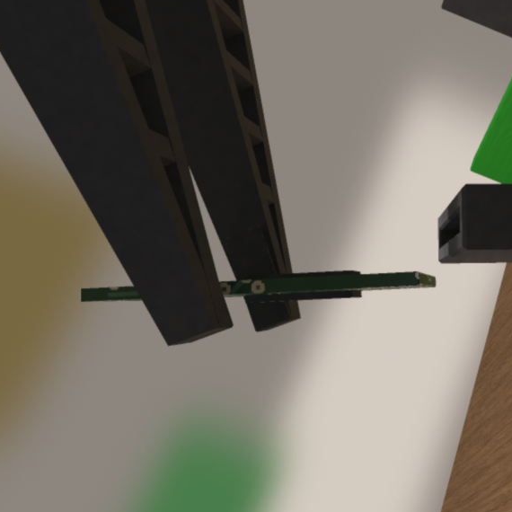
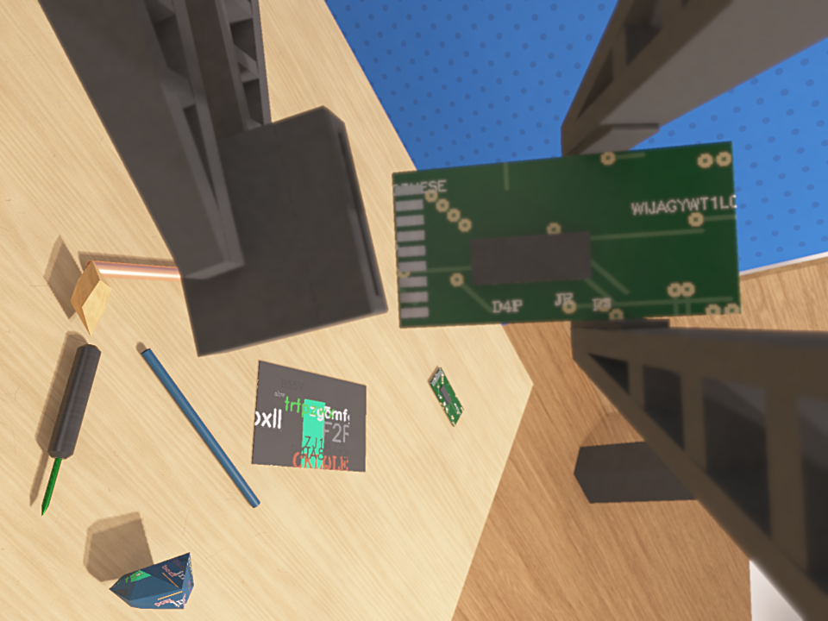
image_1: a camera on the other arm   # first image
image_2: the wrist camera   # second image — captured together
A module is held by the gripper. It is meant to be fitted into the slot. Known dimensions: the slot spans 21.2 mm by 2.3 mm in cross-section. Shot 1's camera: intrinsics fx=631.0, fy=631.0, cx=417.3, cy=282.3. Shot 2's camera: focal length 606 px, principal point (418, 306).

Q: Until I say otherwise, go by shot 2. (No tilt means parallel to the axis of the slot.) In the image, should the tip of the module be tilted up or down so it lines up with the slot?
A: down

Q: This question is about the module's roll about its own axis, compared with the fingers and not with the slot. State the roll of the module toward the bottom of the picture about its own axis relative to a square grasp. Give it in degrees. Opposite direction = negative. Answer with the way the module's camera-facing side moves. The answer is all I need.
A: 0.0

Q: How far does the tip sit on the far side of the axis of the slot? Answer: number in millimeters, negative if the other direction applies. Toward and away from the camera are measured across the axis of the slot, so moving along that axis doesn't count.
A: 5

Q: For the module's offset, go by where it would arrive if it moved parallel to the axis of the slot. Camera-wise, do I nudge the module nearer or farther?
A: nearer
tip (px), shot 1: (428, 280)
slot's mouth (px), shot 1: (448, 230)
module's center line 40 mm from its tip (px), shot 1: (138, 294)
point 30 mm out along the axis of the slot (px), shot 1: (196, 232)
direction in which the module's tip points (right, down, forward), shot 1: [0.99, -0.05, -0.12]
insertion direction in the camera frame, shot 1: [1.00, -0.01, 0.07]
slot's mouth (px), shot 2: (359, 211)
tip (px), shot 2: (396, 251)
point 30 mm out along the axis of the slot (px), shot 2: (604, 140)
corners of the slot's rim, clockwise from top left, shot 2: (336, 127), (343, 132), (381, 295), (376, 294)
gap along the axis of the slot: 2 mm
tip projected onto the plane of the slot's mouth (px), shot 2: (381, 255)
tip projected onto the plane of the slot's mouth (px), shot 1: (444, 280)
